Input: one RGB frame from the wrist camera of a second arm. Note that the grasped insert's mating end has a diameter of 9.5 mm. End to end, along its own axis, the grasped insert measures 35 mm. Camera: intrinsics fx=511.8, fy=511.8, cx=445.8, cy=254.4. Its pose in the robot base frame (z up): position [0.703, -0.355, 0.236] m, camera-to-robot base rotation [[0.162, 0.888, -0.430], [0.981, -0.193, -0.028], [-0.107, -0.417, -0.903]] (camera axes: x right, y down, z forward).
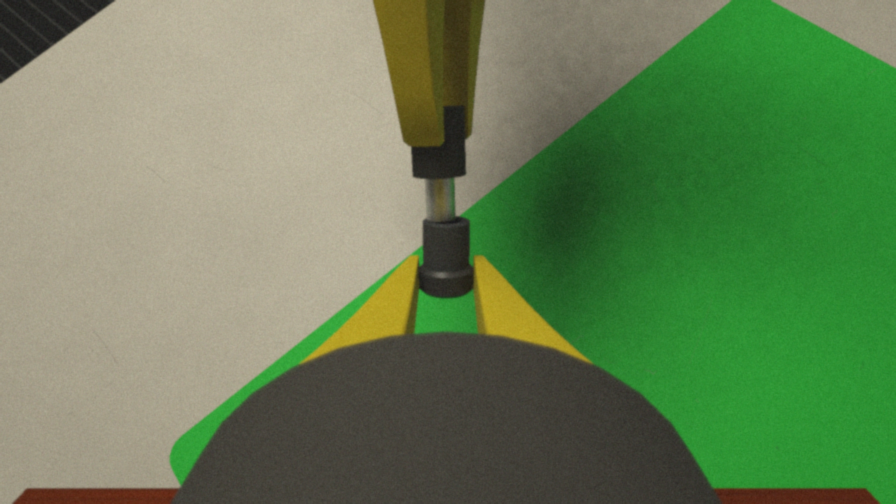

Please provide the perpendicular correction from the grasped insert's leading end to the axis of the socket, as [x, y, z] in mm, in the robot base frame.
[0.6, 1.6, 0.2]

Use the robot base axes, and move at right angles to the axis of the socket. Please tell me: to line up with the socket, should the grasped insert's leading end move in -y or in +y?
+y

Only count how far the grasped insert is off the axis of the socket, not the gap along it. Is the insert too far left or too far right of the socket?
left

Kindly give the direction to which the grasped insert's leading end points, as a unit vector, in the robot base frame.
[0.73, -0.15, -0.66]

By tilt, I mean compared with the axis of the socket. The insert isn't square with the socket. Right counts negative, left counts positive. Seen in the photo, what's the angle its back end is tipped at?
2°

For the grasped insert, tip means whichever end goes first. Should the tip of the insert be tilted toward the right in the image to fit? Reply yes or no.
no

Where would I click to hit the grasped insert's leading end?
(441, 218)

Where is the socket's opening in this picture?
(446, 220)

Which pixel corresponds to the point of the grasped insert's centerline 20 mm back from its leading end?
(438, 156)

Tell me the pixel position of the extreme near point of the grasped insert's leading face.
(441, 222)

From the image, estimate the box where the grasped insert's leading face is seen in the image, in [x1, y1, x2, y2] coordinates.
[427, 215, 455, 222]

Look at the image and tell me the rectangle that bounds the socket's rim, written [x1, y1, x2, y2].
[430, 216, 462, 224]

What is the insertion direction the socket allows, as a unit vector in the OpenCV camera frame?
[0.00, 0.95, 0.30]

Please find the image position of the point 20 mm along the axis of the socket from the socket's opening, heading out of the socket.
(446, 157)

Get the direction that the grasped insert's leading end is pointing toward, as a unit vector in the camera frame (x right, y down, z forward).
[0.04, 0.96, 0.29]

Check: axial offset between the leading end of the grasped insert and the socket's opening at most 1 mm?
yes

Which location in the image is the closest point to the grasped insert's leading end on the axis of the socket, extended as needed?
(446, 219)

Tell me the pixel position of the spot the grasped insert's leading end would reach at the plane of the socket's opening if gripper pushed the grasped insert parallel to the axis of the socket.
(441, 219)

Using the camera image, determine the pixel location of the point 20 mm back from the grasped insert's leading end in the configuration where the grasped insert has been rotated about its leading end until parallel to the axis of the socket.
(441, 156)
